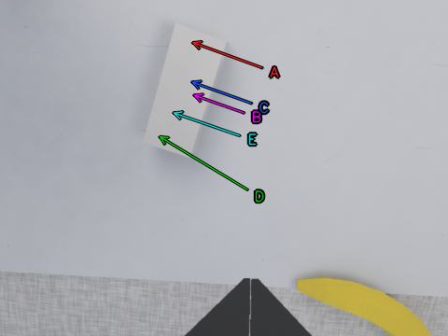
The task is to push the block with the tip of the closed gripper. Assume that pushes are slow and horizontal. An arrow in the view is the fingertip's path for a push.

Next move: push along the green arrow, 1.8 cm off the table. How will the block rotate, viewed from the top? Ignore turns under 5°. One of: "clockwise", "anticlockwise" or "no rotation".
clockwise
